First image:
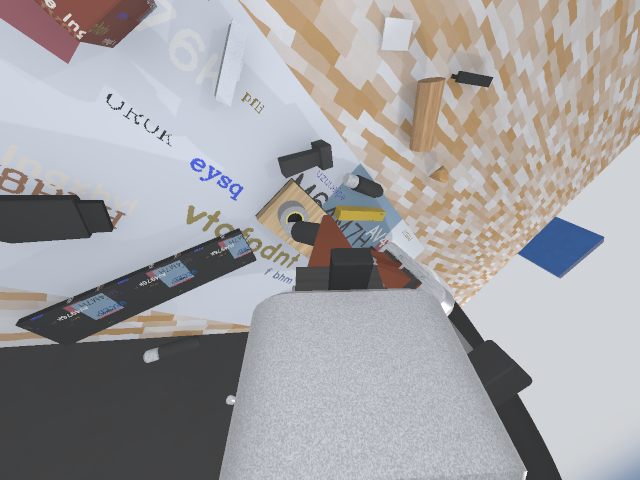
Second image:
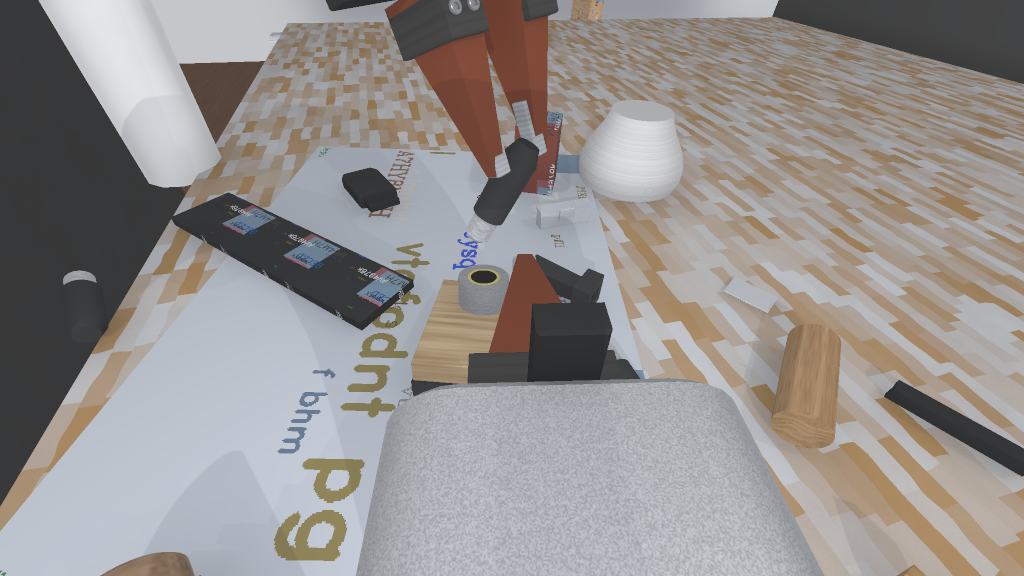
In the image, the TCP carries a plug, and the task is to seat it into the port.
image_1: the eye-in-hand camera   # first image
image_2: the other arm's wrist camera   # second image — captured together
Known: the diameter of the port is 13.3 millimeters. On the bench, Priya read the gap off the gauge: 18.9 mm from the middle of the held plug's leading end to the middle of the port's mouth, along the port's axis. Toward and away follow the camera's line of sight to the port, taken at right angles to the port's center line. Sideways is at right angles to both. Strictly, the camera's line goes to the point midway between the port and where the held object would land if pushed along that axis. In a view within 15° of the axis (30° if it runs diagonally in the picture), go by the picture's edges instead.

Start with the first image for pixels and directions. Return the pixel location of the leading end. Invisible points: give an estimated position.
(290, 229)

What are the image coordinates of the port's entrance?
(294, 220)

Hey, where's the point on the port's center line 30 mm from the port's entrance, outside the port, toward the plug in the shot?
(303, 236)

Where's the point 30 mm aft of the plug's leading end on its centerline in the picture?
(313, 234)

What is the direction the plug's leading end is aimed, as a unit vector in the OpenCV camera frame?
[-0.63, -0.15, 0.76]

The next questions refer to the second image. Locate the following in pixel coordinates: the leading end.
(475, 237)

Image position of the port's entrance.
(483, 276)

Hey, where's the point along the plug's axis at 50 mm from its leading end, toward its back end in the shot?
(526, 149)

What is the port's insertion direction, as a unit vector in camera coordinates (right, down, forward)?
[-0.05, 0.84, 0.53]

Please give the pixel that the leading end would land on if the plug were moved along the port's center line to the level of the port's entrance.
(475, 269)

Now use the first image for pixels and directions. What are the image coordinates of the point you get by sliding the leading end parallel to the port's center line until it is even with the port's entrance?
(285, 219)

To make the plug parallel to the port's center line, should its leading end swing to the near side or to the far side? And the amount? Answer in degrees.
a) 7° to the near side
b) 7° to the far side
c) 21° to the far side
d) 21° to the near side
a

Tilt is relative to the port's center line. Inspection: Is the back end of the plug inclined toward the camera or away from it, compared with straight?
The back end is inclined 7° toward the camera.

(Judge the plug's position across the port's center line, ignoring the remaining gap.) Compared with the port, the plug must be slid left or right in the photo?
Right

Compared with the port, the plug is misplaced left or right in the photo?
Left

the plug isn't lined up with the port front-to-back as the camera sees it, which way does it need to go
back, away from the camera

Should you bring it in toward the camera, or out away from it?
Out away from it

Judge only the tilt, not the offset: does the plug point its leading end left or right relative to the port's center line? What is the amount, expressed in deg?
Left, 26°

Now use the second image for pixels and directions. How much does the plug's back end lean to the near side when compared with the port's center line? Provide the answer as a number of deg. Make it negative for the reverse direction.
7

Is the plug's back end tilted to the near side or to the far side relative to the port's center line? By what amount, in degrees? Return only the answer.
Near side, 7°
